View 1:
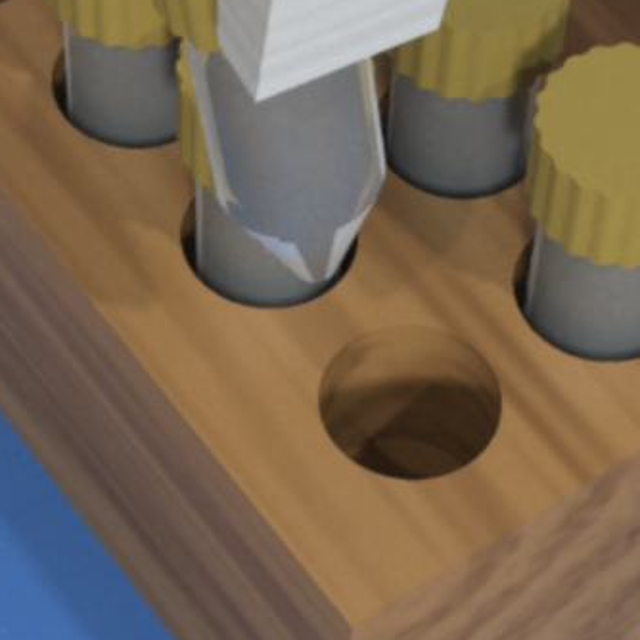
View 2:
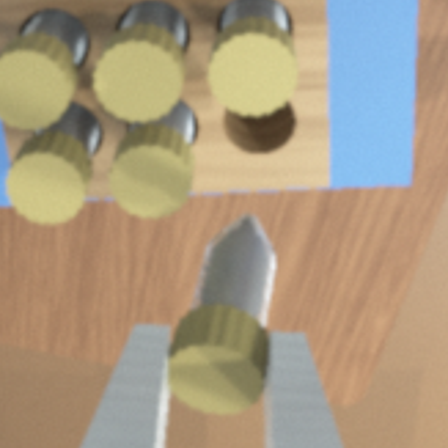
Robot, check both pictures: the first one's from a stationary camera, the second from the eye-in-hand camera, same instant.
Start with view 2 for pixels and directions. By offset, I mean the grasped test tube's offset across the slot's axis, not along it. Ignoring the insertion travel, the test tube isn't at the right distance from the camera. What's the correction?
Bring it closer to the camera.
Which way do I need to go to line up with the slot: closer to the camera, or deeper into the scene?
Closer to the camera.
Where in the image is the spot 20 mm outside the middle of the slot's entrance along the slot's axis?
(259, 163)
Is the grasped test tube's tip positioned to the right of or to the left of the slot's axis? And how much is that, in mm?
Left, 2.0 mm
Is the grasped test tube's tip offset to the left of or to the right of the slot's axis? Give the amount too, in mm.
Left, 2.0 mm
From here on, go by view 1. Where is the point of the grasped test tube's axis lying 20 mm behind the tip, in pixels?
(289, 111)
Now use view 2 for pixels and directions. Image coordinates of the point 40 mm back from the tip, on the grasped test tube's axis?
(219, 356)
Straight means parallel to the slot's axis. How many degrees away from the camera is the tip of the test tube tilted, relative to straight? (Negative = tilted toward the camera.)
-5°
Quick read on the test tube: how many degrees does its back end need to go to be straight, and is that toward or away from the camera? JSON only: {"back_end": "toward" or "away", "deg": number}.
{"back_end": "toward", "deg": 5}
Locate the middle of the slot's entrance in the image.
(259, 121)
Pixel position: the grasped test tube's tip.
(248, 219)
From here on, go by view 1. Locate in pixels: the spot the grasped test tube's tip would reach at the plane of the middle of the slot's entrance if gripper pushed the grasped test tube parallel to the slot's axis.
(306, 431)
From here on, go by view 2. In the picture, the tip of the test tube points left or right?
right
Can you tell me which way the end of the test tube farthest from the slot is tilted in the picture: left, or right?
Left
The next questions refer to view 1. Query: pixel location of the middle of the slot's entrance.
(410, 400)
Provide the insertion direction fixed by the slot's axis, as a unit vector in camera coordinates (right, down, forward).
[-0.03, 0.56, 0.82]
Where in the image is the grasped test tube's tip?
(315, 266)
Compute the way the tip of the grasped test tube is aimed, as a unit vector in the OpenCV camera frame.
[0.10, 0.61, 0.79]
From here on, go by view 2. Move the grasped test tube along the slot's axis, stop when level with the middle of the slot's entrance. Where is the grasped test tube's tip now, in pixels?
(250, 159)
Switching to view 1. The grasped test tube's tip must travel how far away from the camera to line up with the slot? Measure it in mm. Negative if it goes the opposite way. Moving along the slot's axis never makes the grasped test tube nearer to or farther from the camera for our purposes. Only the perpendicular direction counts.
4.1
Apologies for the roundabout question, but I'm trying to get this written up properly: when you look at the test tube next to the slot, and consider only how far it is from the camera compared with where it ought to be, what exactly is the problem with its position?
It's too close to the camera
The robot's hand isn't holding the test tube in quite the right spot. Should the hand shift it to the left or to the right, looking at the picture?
It should shift it to the right.
